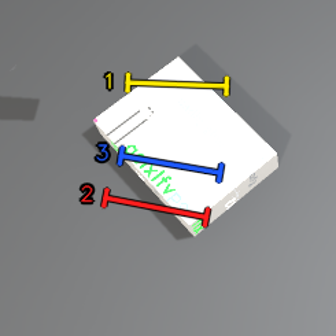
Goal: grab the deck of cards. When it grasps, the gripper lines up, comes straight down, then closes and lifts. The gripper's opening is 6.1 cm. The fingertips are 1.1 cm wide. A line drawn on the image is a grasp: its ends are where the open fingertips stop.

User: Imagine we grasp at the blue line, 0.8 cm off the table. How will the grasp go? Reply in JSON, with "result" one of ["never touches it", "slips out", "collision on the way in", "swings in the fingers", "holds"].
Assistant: {"result": "collision on the way in"}
